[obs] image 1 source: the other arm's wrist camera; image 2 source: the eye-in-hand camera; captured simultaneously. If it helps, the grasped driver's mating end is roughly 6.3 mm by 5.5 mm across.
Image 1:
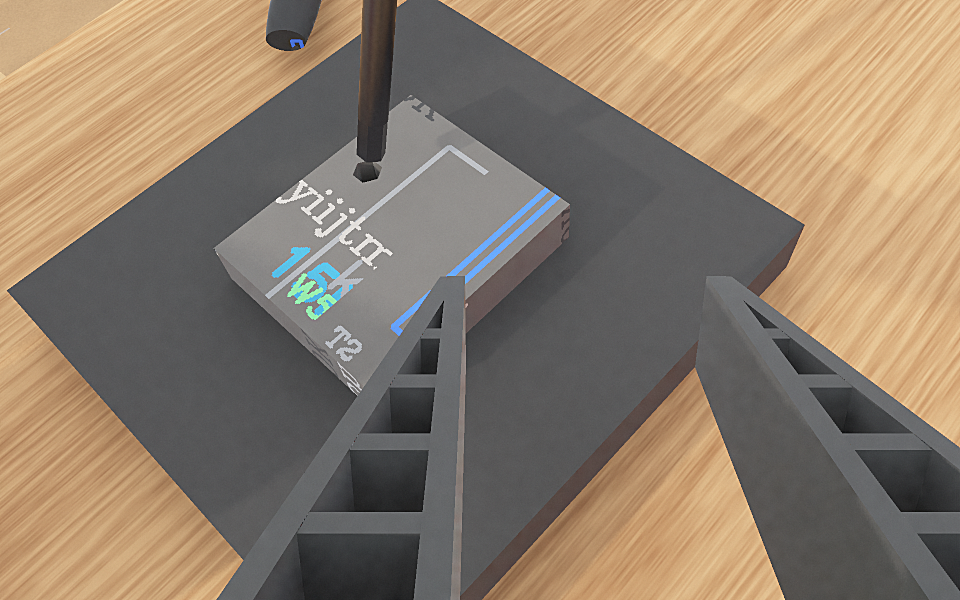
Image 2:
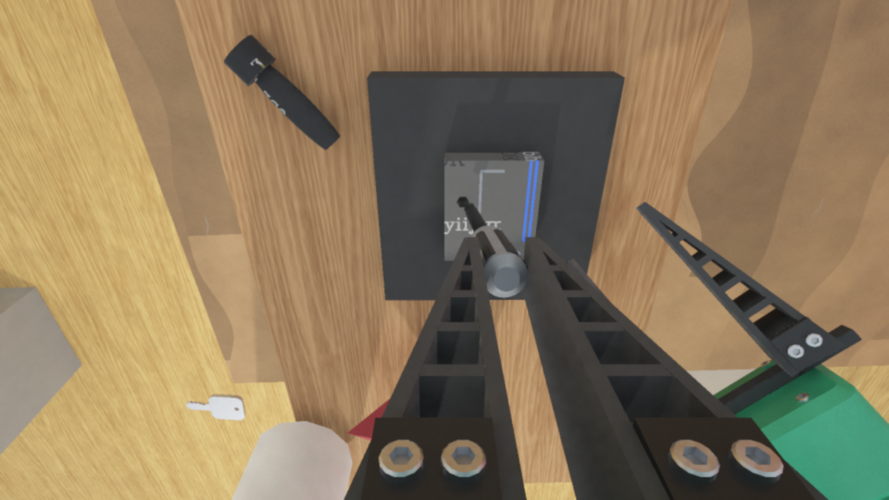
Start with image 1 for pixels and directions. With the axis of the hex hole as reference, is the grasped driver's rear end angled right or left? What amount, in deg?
14 degrees right
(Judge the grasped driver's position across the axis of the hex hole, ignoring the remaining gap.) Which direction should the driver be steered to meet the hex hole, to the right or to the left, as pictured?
It should be steered to the left.
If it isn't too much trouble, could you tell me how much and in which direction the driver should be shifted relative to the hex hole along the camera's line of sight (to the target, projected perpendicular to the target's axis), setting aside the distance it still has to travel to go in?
2.8 mm away from the camera
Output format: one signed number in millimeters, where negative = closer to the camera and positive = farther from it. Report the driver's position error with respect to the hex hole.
-2.8
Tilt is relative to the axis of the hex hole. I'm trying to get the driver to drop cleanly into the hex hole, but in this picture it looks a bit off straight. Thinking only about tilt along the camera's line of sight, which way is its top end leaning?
Away from the camera
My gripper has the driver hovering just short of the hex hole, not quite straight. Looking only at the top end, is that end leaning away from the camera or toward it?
Away from the camera.
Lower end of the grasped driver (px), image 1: (370, 154)
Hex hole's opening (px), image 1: (367, 171)
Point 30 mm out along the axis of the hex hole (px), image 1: (339, 71)
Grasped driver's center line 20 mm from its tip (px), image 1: (375, 76)
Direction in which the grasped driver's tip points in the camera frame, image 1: [-0.14, 0.65, 0.75]
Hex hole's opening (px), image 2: (462, 202)
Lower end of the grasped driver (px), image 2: (469, 208)
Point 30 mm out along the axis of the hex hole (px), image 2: (465, 229)
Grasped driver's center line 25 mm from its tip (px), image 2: (475, 218)
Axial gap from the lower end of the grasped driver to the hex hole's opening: 7.9 mm
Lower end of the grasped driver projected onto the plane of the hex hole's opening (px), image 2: (469, 202)
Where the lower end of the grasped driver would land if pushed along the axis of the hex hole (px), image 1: (377, 178)
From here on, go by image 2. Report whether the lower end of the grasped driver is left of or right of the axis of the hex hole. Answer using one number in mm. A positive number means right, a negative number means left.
3.2
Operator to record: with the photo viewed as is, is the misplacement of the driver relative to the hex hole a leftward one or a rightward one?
Rightward
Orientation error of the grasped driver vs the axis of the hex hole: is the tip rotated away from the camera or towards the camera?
Away
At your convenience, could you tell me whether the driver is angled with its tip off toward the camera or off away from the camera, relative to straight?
Away
